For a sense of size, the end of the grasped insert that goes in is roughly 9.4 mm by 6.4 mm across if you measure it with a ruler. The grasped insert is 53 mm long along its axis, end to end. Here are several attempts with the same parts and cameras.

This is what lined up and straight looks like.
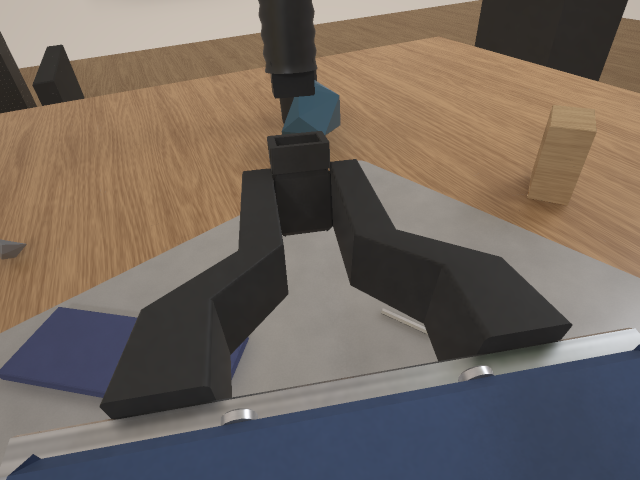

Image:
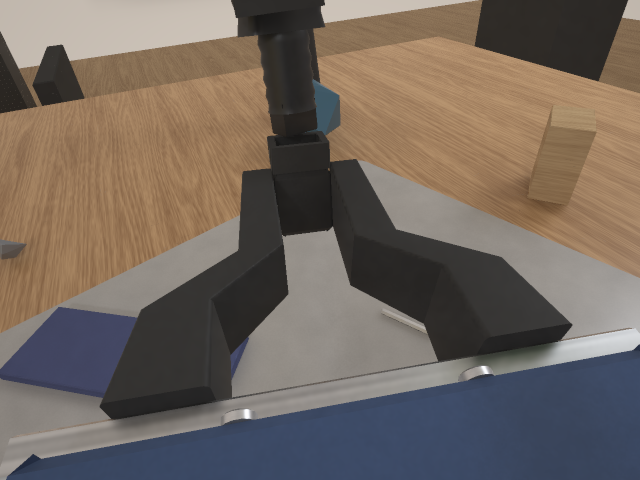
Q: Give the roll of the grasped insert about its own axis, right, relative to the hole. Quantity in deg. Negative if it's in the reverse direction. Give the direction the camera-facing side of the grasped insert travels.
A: +27

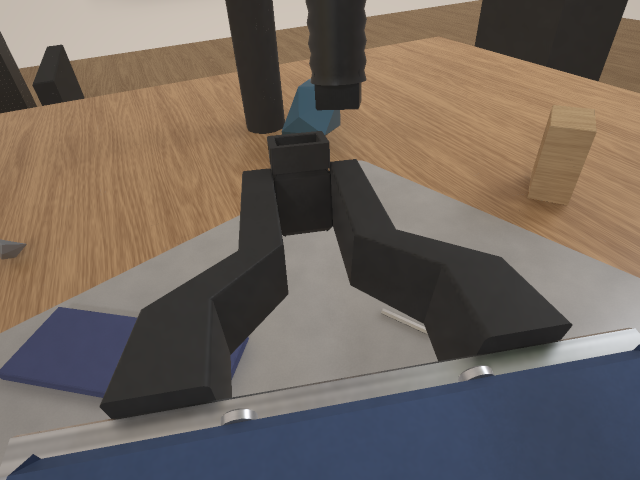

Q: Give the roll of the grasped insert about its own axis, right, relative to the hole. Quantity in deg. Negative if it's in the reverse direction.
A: -19

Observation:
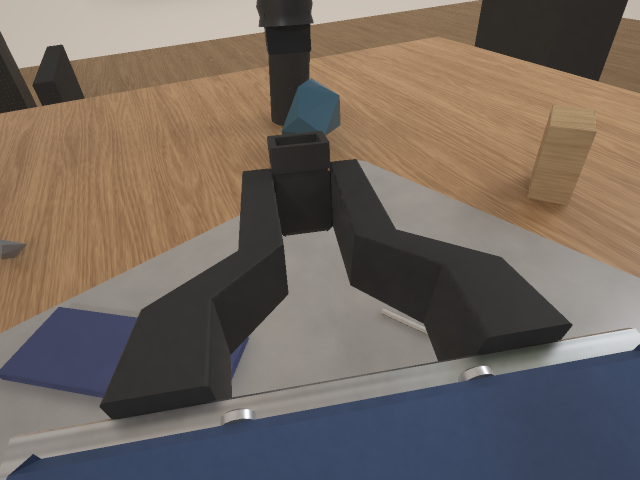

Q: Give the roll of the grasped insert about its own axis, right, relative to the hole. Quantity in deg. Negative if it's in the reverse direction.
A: 0

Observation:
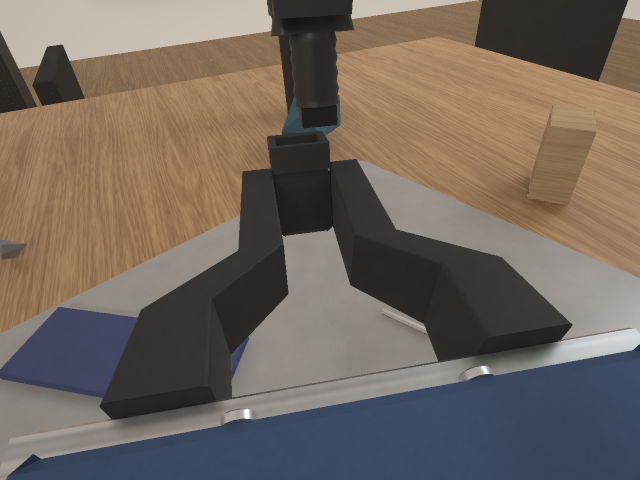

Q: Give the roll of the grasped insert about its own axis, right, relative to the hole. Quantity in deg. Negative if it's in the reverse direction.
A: 0

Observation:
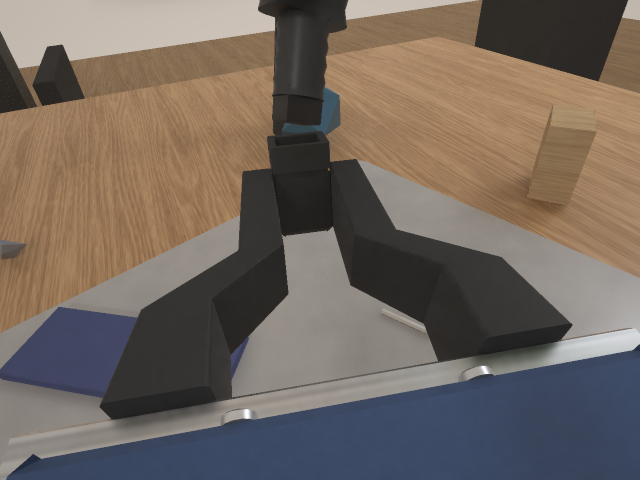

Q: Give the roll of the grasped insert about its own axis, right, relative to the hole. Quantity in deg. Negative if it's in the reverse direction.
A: +27
